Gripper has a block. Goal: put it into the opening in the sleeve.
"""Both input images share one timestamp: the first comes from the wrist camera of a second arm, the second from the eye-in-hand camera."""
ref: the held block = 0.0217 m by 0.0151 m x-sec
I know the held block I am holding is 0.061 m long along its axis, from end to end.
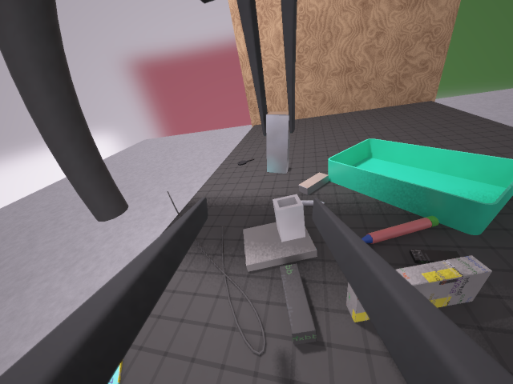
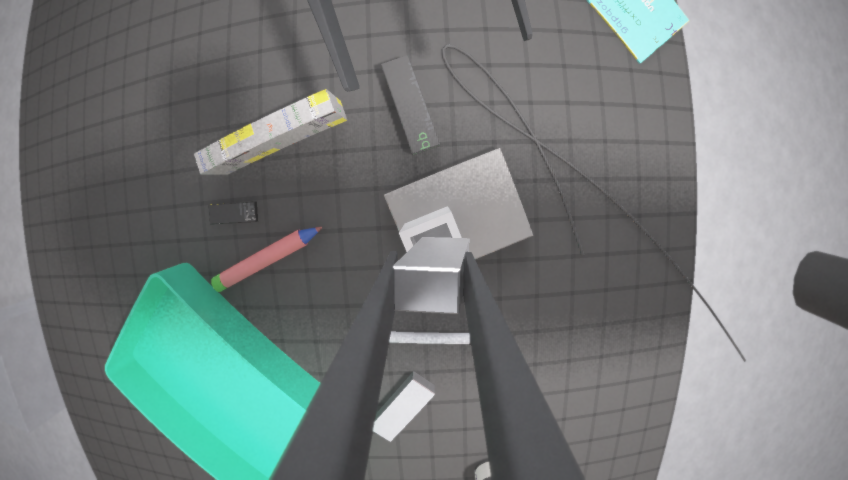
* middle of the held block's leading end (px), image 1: (277, 170)
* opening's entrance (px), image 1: (287, 202)
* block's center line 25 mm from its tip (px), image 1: (278, 149)
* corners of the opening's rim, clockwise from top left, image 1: (276, 200), (294, 196), (298, 203), (279, 207)
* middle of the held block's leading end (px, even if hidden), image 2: (445, 253)
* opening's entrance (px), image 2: (433, 243)
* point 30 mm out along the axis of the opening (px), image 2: (433, 252)
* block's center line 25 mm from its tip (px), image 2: (439, 265)
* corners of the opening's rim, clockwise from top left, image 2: (409, 237), (446, 222), (457, 248), (420, 263)
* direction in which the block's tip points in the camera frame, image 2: [0.16, -0.16, 0.97]
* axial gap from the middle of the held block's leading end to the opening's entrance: 45.1 mm
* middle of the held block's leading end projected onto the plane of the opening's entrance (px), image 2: (443, 239)
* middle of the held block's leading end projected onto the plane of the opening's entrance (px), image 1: (282, 202)
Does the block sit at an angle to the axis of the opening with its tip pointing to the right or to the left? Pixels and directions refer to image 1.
left
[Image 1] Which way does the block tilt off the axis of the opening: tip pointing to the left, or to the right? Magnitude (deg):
8° left
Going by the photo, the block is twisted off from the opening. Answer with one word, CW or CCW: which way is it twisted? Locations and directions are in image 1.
CW
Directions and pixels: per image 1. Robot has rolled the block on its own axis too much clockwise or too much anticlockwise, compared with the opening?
clockwise
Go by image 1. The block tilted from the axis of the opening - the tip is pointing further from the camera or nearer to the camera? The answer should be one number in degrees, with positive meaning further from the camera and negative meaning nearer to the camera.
0
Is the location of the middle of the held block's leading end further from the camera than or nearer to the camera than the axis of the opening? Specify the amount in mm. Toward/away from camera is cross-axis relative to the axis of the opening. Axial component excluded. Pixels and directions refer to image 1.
0.7 mm nearer
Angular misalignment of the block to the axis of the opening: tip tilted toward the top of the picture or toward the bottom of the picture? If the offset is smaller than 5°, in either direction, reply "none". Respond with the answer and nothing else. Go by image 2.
none
